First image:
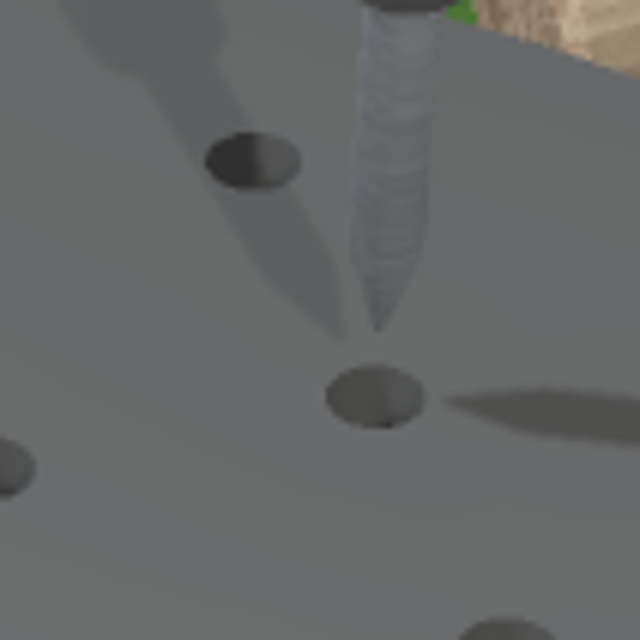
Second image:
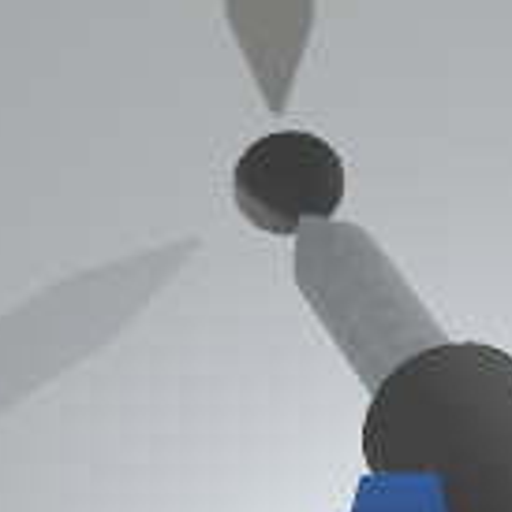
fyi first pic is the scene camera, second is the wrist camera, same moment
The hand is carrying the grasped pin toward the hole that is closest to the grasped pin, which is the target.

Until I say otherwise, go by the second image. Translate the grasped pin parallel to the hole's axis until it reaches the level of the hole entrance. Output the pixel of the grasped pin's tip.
(297, 183)
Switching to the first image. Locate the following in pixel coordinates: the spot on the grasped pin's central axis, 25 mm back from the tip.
(401, 53)
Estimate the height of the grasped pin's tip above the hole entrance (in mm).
6.1 mm
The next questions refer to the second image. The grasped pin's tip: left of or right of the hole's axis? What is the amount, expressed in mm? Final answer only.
right, 0.5 mm
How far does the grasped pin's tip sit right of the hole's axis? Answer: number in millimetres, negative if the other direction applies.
0.5
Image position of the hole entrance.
(288, 183)
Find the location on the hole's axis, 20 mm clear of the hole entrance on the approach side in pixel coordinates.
(314, 310)
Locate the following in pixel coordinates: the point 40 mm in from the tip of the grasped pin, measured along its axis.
(492, 483)
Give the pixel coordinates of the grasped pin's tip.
(305, 219)
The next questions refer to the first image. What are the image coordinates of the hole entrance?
(375, 397)
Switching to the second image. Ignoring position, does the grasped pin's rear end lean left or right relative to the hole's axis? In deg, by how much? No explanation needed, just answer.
right, 9°
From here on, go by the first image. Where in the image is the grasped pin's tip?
(379, 328)
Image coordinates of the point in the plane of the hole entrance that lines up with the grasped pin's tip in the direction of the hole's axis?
(374, 401)
